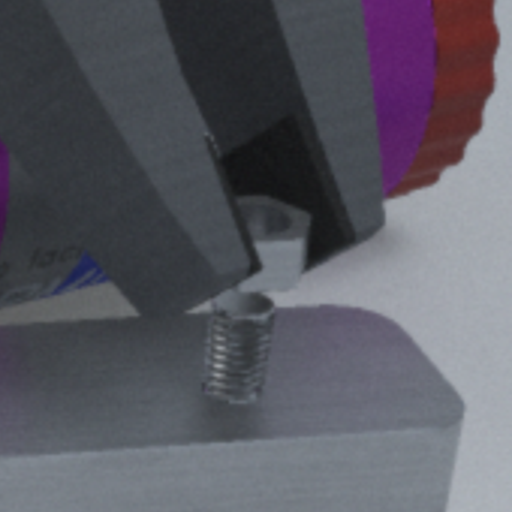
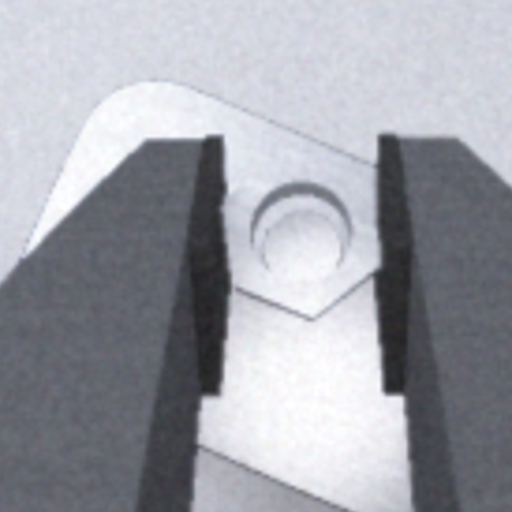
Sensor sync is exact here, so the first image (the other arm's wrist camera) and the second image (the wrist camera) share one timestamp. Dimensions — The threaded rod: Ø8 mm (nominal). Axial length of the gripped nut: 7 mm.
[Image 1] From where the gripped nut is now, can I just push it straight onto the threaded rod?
Yes. It's lined up and straight, so push it straight on.
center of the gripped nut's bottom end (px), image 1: [248, 269]
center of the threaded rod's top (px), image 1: [244, 302]
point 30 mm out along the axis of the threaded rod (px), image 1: [273, 73]
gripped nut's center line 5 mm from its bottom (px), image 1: [253, 232]
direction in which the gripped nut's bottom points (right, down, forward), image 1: [-0.01, 0.85, 0.52]
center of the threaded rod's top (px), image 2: [302, 249]
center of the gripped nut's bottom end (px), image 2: [301, 243]
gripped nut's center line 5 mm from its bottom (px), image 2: [301, 234]
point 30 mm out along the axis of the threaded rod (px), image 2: [298, 192]
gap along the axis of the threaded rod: 4.5 mm
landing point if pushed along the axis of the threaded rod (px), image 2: [302, 249]
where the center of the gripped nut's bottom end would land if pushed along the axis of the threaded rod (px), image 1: [243, 302]
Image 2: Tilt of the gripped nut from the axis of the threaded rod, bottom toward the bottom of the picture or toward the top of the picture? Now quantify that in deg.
0 degrees
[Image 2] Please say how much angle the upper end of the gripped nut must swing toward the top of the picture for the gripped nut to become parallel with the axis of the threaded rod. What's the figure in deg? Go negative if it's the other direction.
0
